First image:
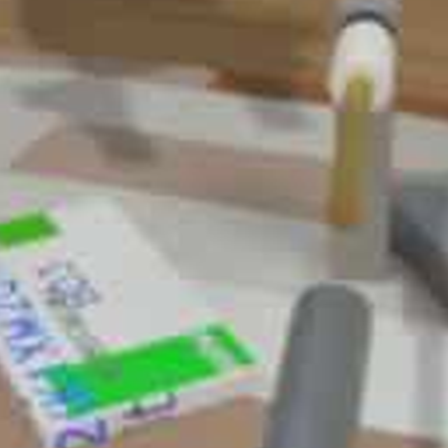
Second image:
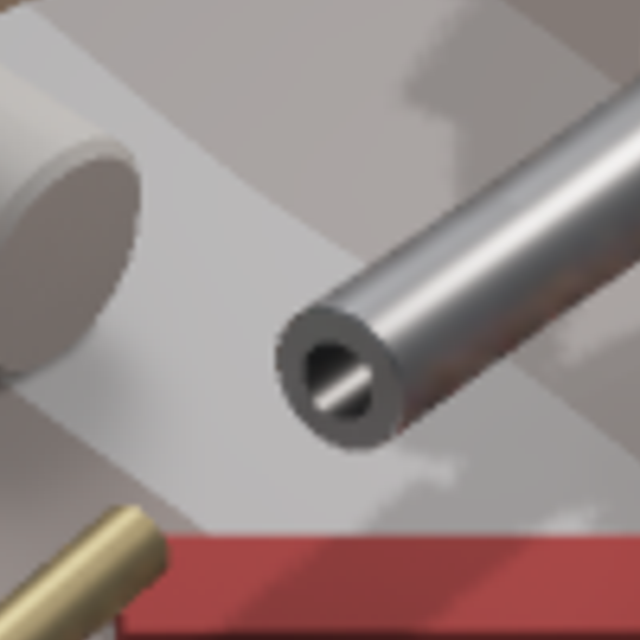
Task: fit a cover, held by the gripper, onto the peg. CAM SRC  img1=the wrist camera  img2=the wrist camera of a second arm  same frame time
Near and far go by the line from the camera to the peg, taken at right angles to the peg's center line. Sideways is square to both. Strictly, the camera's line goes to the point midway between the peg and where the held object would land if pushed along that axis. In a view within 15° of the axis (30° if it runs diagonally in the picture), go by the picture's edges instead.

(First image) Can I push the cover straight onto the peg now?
Not yet. Tilt the cover's tail end 5° toward the camera, pivoting on its leading end. Move the cover 1 mm left and 2 mm toward the camera. Then guide it straight on.
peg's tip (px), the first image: [342, 215]
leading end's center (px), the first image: [333, 315]
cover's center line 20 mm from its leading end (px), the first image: [315, 411]
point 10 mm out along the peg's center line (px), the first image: [338, 245]
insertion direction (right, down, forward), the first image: [0.14, -0.57, 0.81]
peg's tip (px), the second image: [135, 542]
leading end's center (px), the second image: [337, 381]
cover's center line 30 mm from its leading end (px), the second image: [558, 226]
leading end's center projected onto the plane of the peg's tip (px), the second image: [126, 564]
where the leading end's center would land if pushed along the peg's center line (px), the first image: [344, 228]
